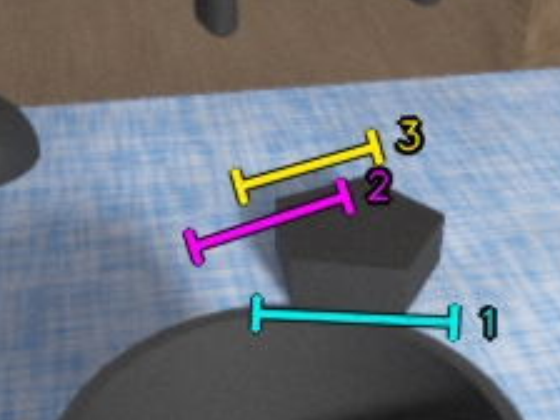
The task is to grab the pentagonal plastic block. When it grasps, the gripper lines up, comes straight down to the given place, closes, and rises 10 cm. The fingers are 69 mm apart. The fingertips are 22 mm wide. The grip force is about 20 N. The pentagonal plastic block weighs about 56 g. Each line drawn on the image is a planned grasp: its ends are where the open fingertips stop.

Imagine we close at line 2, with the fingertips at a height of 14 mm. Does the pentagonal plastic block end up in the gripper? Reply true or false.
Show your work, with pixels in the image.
Open fingertips: (193, 247) and (345, 196)
Way in: a finger hits the pentagonal plastic block at (370, 188).
Answer: false
